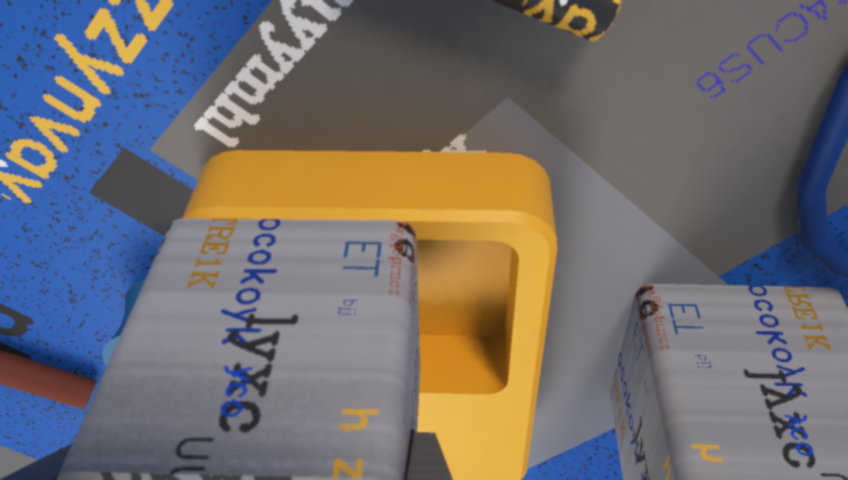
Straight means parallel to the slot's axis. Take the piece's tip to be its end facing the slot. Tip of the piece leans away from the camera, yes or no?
Yes
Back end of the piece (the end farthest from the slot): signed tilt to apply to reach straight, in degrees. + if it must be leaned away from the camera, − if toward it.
2°
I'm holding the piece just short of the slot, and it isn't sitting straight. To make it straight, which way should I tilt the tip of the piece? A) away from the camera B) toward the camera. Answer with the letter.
B
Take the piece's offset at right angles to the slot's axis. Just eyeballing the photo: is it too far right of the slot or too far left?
It's too far left.
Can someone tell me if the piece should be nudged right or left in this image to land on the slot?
It should be nudged right.
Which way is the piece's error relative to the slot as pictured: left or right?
Left
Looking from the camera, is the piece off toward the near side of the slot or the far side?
Near side
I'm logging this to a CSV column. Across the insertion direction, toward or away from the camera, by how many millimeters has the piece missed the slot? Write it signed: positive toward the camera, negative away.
2.9
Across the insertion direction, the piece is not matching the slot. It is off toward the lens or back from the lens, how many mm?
Toward the lens, 2.9 mm.
